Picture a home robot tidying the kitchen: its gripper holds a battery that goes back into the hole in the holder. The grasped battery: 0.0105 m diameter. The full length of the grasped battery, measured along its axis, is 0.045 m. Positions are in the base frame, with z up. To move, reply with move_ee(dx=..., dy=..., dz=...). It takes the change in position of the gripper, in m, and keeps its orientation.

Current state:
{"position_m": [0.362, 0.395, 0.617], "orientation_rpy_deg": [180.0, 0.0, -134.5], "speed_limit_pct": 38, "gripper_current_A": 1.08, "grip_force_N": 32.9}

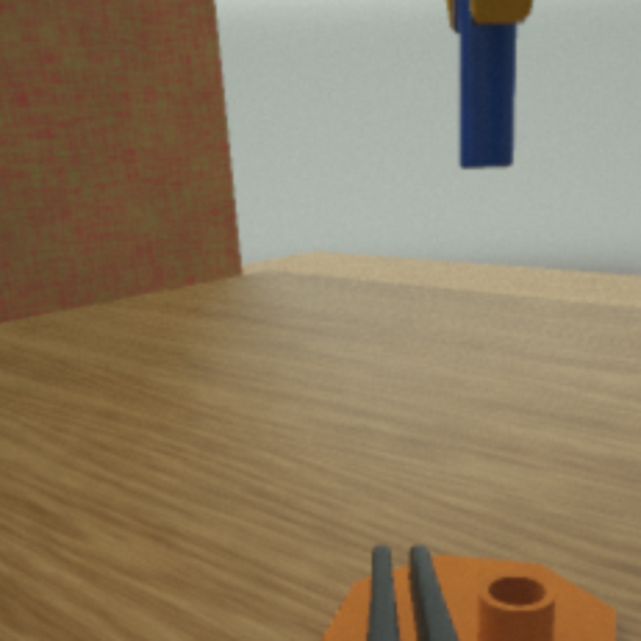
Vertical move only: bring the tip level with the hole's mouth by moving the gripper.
move_ee(dx=0.000, dy=0.000, dz=-0.079)
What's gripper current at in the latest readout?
1.08 A
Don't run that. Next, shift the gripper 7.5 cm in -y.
move_ee(dx=0.000, dy=-0.075, dz=0.000)
